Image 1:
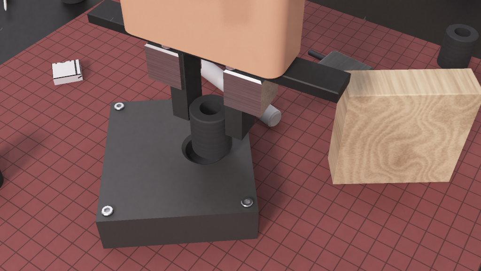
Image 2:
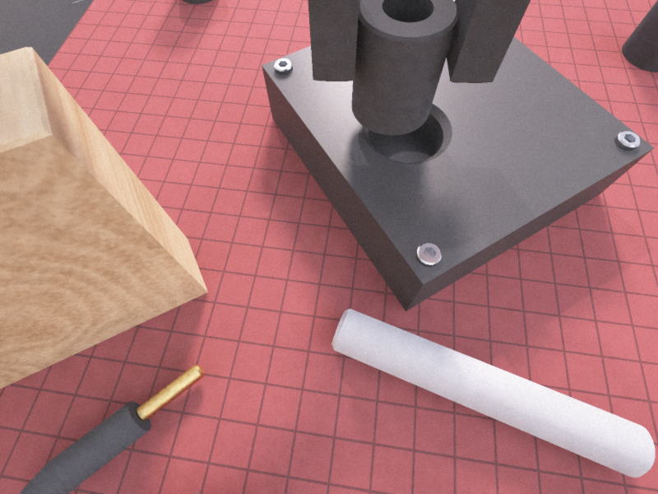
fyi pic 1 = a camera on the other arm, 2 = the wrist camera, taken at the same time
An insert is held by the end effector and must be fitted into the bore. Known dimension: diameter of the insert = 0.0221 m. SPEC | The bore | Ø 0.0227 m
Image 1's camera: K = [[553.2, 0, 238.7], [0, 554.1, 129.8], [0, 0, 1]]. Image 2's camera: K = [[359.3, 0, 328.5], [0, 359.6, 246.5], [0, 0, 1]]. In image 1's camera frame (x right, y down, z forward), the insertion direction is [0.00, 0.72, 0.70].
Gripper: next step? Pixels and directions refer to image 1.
Shift the insert 4 mm left and 5 mm away from the camera. Then push it straight in.
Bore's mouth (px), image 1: [205, 146]
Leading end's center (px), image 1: [212, 144]
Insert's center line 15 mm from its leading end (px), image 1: [211, 124]
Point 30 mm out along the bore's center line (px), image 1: [202, 107]
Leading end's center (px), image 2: [390, 105]
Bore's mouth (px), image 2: [406, 128]
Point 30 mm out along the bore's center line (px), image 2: [431, 29]
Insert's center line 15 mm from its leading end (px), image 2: [398, 57]
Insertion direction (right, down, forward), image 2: [0.01, 0.43, 0.90]
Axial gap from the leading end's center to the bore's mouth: 7 mm
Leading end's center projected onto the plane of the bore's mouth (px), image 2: [387, 123]
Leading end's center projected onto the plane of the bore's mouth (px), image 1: [212, 152]
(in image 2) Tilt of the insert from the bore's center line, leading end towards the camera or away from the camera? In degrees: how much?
0 deg
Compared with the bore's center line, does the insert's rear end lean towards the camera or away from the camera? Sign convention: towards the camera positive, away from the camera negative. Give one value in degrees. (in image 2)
0
